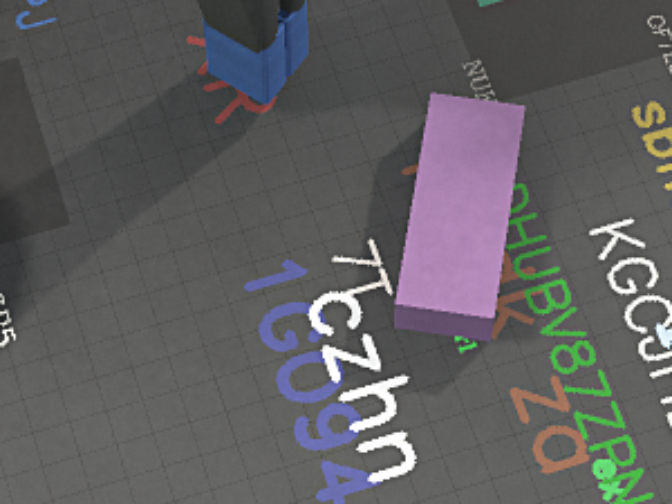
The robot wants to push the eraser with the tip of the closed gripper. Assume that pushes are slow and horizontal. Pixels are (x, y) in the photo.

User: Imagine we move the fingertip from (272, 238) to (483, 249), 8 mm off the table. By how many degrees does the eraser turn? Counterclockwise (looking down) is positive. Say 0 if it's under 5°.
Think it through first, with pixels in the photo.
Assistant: In the photo, it goes mostly right.
The center of mass is at (460, 215).
The push's line passes below the center of mass.
Pushing right, below the center of mass, turns it counterclockwise.
Answer: 46
